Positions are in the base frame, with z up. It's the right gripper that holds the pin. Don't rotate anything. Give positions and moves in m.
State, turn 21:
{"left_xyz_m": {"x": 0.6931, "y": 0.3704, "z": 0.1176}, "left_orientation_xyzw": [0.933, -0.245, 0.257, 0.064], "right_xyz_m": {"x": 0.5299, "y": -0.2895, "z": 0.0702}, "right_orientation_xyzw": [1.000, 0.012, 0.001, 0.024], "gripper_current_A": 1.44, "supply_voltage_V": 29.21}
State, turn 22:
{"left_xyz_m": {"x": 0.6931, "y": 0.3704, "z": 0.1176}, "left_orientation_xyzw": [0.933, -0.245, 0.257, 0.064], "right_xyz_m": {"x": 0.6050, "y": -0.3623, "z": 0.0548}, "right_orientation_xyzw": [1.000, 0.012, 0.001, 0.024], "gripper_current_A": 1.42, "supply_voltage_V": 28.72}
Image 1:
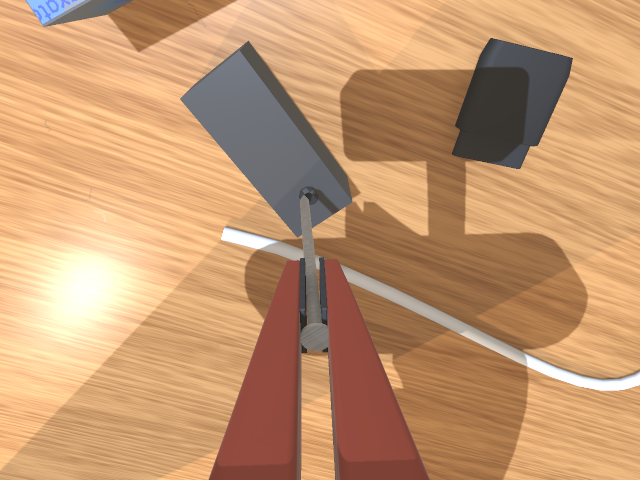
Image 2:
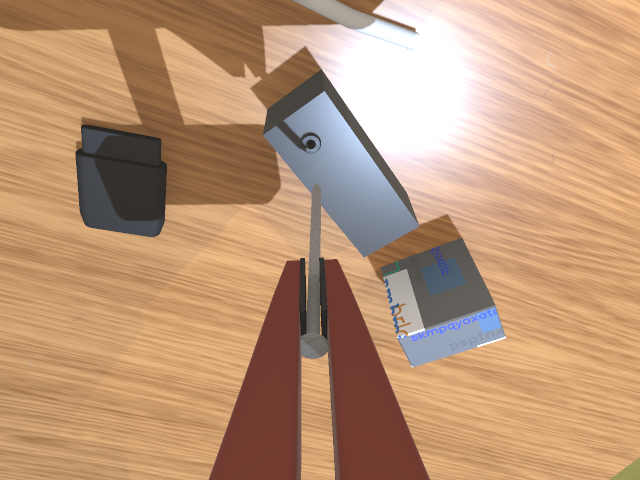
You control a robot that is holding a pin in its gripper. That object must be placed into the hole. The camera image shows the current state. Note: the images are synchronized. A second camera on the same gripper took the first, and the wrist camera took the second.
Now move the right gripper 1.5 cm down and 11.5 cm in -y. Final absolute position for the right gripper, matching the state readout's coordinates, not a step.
{"x": 0.6050, "y": -0.4773, "z": 0.0398}
